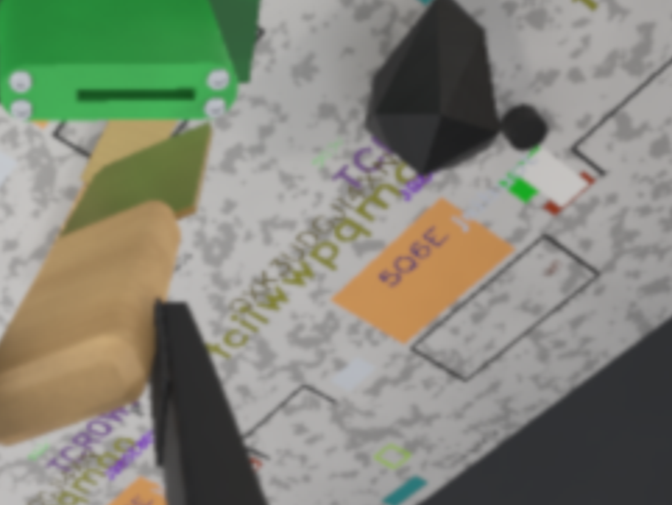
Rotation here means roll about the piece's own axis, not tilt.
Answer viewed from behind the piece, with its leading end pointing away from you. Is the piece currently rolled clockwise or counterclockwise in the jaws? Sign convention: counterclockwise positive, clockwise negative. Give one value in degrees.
26
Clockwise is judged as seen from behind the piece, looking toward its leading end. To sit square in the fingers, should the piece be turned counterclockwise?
No
